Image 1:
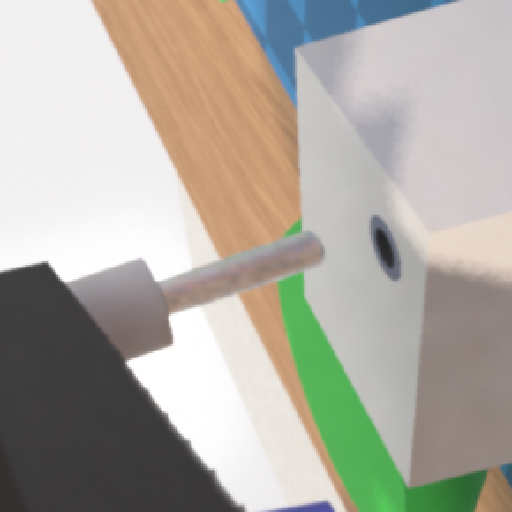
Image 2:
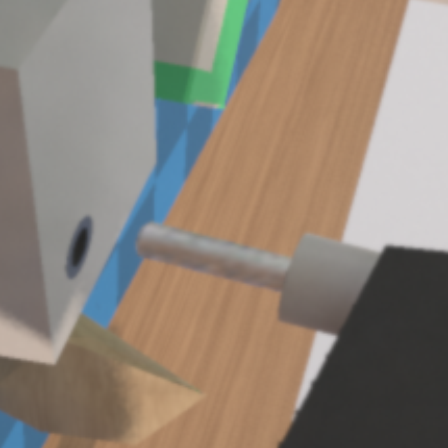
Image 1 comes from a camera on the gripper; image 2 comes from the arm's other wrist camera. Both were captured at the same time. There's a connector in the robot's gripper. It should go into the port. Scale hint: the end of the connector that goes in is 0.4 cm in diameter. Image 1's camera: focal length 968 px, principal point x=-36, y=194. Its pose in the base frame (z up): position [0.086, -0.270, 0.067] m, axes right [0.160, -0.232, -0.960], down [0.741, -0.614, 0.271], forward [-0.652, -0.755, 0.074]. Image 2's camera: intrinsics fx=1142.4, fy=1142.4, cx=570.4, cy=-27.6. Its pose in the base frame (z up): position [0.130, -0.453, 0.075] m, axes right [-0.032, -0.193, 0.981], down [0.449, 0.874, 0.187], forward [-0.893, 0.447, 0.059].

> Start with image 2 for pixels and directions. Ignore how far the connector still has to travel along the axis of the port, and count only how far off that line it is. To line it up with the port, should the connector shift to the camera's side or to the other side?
the camera's side
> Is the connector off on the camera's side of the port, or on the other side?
the other side
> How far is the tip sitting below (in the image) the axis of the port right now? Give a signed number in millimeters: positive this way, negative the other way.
-2
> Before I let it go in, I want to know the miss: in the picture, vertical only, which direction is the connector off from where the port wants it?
Up
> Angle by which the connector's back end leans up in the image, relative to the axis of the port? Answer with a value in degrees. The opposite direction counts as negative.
-4
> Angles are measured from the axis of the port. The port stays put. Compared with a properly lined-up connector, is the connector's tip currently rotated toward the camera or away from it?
The tip is rotated 3° away from the camera.
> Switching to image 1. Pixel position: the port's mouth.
x=385, y=248
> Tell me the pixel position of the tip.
x=318, y=246
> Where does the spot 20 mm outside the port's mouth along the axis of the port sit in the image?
x=195, y=299
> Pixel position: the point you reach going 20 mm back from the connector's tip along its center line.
x=138, y=307
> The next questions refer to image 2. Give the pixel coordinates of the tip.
x=140, y=237
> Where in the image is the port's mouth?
x=79, y=247
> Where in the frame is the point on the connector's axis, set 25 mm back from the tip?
x=353, y=292
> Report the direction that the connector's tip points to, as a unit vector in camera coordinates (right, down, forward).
[-0.97, -0.25, 0.01]
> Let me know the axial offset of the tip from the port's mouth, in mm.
6 mm
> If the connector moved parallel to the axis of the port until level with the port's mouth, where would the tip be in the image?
x=88, y=228
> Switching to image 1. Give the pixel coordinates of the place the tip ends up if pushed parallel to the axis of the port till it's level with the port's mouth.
x=373, y=231
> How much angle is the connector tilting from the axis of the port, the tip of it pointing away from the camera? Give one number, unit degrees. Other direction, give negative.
4
